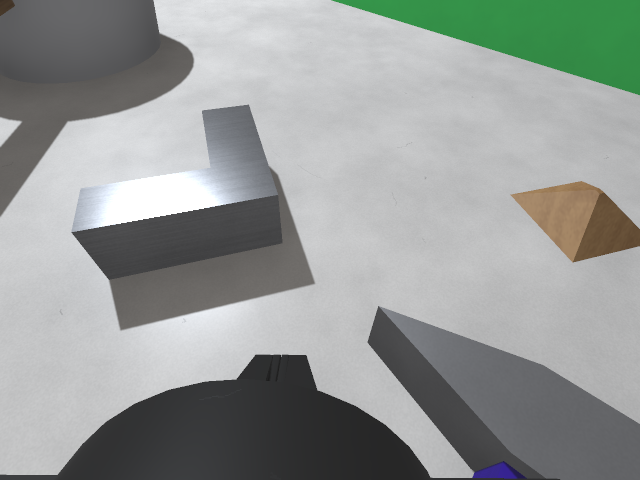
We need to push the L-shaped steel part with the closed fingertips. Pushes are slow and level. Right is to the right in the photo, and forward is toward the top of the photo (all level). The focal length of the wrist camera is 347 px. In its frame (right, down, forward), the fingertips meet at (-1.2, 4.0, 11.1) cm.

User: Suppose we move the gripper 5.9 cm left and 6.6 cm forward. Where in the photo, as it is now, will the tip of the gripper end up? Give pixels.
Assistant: (158, 214)

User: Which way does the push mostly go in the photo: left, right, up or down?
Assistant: up

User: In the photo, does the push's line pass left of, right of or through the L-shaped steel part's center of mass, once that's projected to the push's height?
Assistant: Left of it

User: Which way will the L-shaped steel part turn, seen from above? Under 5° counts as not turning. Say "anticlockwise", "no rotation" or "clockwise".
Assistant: clockwise

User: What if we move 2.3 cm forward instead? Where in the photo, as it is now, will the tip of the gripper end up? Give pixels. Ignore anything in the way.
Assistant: (285, 303)

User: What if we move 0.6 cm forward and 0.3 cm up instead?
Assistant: (282, 344)

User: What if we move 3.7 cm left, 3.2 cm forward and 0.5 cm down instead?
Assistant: (193, 287)

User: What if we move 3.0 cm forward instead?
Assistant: (287, 286)

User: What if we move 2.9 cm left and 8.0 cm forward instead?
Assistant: (232, 194)
